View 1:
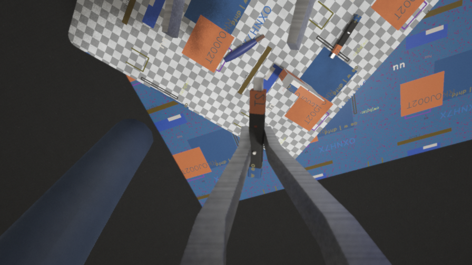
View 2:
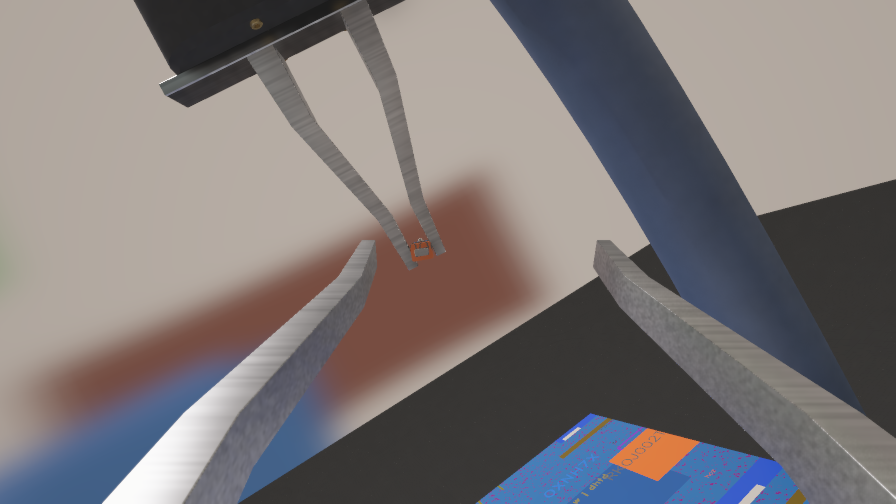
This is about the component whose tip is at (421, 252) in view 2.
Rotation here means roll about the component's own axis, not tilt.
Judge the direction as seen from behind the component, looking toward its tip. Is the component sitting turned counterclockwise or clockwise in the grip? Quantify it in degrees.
counterclockwise, 18°

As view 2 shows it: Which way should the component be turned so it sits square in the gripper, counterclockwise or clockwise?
counterclockwise
